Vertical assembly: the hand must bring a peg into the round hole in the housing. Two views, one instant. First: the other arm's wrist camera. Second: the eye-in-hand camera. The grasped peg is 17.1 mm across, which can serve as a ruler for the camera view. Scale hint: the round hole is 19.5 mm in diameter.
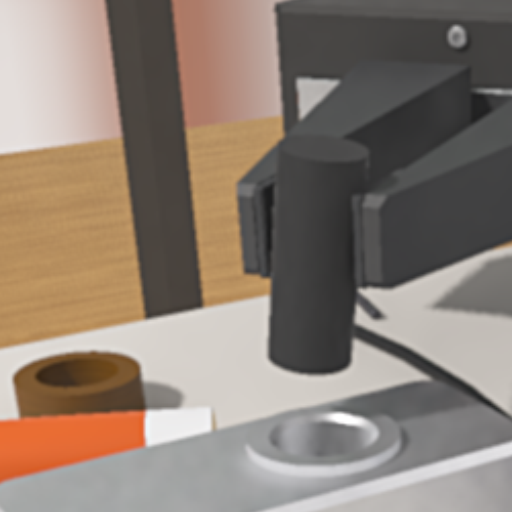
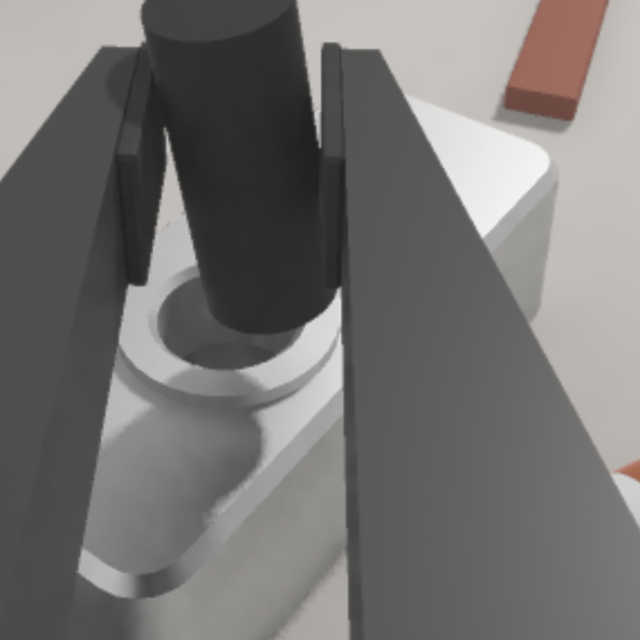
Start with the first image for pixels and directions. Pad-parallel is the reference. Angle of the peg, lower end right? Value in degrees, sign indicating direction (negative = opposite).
-8
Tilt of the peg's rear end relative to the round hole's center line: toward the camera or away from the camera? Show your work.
Lower end at x=309, y=357
30 mm back along its center line: x=319, y=210
If it were straight, that would be at x=299, y=207
The difference has a component of 2.5 px toward the camera
At about 1.36 px/mm, that's 2.5 / 1.36 = 1.8 mm
Its rear end leans asin(1.8 / 30) = 3° that way, so its lower end points away from the camera
Final answer: toward
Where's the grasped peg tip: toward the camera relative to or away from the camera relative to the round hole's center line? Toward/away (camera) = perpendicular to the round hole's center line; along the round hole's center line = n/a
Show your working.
The first image: lower end at x=309, y=357, round hole at x=323, y=434
The second image: lower end at x=272, y=286, round hole at x=227, y=311
Let g be the gap along the axis, d the offset away from the first image's camera, and s the offset to the right in the first image
s ≈ -1.8 mm
In the first image it looks 15.4 mm out along the axis: 0.92 g + 0.39 d = 15.4
In the second image it looks 2.9 mm out along the axis: 0.73 g - 0.63 d - 0.26 s = 2.9
Solving: g = 12.3 mm, d = 10.4 mm
Final answer: away
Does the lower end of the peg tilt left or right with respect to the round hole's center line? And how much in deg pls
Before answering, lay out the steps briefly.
Lower end at x=309, y=357
30 mm back along its center line: x=319, y=210
If it were straight, that would be at x=299, y=207
The difference has a component of 19.2 px right
At about 5.28 px/mm, that's 19.2 / 5.28 = 3.6 mm
Its rear end leans asin(3.6 / 30) = 7° that way, so its lower end points left
Final answer: left, 7 degrees
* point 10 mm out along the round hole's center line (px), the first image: x=320, y=387
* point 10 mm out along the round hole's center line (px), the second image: x=225, y=256
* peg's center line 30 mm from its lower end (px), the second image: x=234, y=89
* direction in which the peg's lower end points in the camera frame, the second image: [0.14, 0.84, 0.52]
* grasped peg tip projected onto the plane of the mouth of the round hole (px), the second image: x=272, y=356
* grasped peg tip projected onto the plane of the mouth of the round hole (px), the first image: x=313, y=415
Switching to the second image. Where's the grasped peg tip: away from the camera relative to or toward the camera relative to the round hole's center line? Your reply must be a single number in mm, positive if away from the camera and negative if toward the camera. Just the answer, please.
-8.7
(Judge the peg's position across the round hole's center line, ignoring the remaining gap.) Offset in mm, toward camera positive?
8.7 mm
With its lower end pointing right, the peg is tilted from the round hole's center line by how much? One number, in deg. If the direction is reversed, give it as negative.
8
